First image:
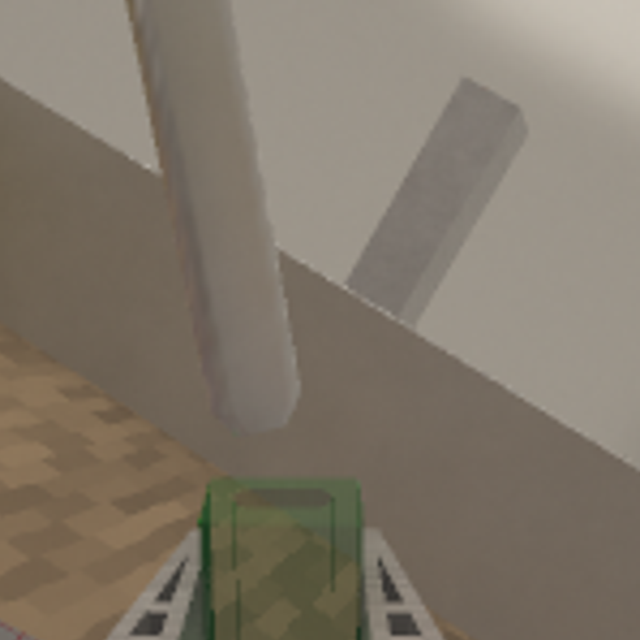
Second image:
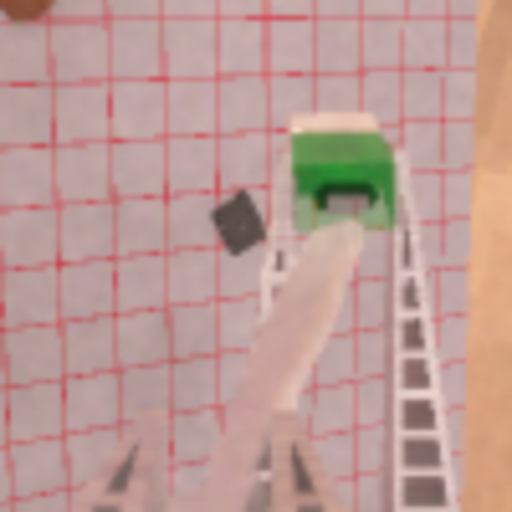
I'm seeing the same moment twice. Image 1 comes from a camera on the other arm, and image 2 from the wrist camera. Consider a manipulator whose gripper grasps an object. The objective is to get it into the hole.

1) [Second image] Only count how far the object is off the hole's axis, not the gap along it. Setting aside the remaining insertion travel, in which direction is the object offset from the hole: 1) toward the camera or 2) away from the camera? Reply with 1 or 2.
2
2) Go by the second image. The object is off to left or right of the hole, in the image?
Left
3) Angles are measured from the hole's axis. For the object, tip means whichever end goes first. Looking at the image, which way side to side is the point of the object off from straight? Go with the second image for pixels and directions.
Right
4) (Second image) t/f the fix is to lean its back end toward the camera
false
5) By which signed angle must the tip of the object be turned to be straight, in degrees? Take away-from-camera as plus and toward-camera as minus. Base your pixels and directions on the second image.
-4°
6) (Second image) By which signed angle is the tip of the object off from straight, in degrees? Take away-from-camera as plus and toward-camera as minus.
+4°
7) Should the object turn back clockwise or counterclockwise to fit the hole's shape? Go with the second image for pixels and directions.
clockwise
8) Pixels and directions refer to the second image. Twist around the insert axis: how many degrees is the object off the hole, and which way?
19°, counterclockwise
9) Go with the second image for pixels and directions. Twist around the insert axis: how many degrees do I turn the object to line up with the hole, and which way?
19°, clockwise
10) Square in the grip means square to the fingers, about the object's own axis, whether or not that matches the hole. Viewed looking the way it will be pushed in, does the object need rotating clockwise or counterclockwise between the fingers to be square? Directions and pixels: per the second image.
clockwise
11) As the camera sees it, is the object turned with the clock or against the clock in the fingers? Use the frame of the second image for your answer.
against
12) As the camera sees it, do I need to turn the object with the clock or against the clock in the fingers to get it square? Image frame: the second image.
with
